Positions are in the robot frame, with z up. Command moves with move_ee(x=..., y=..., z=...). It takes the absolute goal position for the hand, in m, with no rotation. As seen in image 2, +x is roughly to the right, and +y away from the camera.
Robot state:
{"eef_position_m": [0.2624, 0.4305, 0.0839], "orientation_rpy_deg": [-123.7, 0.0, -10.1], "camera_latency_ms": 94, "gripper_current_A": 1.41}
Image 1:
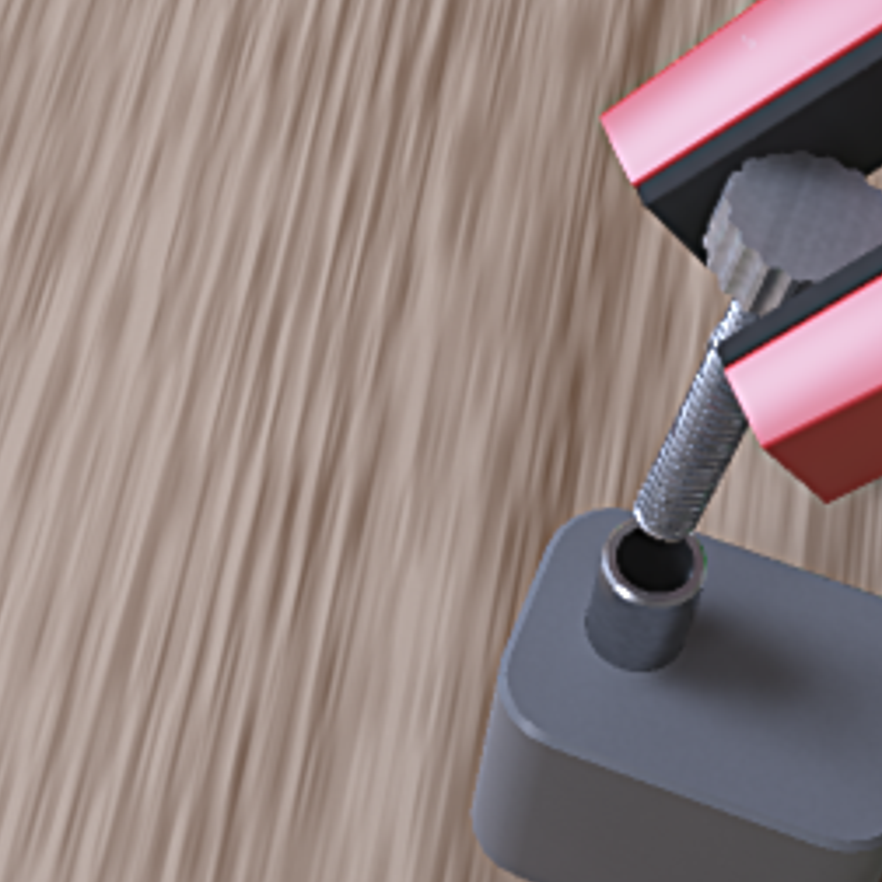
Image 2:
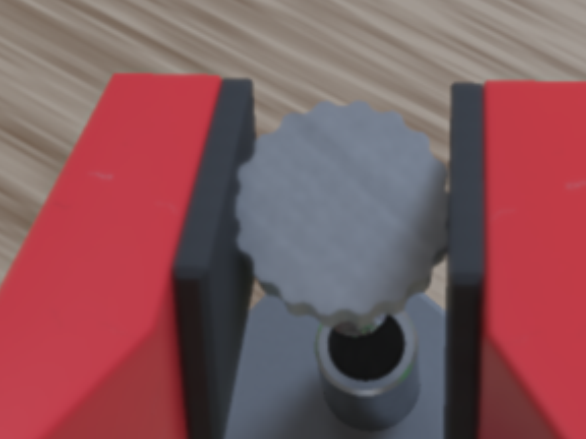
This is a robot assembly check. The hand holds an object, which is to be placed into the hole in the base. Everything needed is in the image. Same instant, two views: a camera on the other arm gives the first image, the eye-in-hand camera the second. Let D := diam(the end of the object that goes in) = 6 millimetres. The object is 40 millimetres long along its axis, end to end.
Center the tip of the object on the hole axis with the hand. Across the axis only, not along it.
move_ee(x=0.2629, y=0.4297, z=0.0839)
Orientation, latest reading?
[-123.7, 0.0, -10.1]
